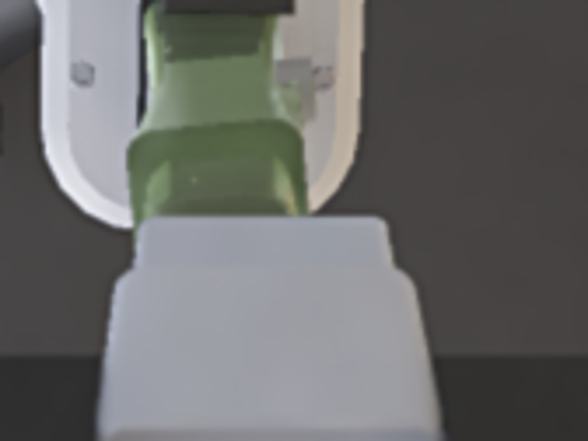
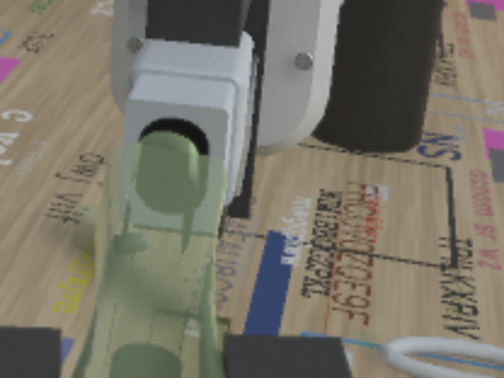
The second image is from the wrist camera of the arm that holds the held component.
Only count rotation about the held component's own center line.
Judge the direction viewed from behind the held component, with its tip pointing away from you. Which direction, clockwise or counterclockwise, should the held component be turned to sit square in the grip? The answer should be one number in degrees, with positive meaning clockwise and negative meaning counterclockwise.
-7

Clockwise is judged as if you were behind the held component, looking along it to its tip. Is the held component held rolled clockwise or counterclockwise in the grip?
clockwise

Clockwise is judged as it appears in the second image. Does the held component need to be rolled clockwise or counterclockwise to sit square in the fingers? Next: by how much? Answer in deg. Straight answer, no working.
counterclockwise, 7°

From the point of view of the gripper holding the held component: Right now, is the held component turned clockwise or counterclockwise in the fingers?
clockwise
